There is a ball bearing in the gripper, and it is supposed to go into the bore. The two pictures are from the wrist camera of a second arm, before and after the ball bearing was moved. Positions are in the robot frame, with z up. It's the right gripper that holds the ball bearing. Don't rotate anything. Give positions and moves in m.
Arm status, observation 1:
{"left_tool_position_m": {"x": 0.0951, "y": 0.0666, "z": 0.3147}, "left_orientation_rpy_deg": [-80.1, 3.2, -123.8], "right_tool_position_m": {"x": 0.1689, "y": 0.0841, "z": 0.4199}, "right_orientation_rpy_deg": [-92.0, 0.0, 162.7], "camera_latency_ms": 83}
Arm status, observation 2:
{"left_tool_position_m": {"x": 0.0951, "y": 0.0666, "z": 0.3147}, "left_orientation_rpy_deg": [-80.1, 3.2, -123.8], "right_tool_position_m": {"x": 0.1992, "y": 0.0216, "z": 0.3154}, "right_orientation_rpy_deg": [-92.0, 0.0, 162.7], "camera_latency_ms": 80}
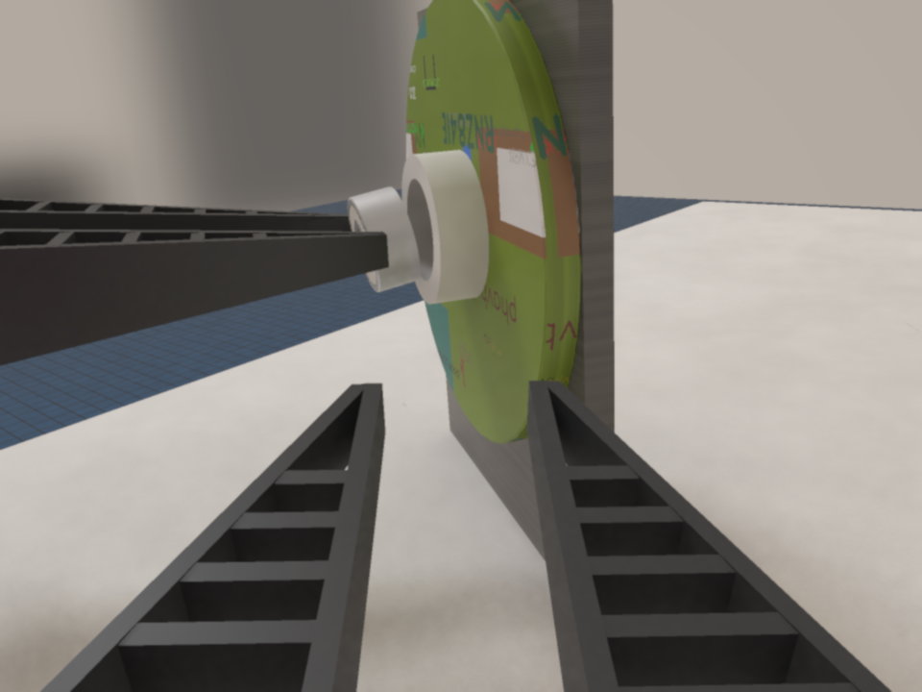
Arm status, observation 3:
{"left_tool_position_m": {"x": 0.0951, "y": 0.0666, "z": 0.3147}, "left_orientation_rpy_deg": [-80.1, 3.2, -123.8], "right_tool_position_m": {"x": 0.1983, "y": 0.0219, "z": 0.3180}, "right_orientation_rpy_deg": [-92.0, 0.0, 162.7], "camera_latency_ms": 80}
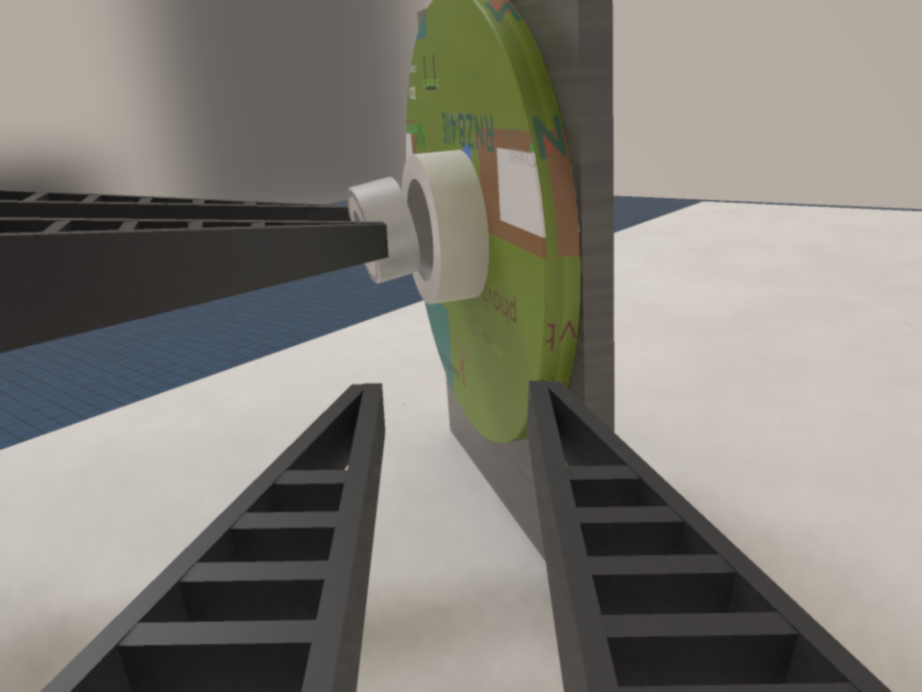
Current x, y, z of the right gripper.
{"x": 0.1983, "y": 0.0219, "z": 0.3180}

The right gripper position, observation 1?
{"x": 0.1689, "y": 0.0841, "z": 0.4199}

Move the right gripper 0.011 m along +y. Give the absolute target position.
{"x": 0.1983, "y": 0.0329, "z": 0.3180}
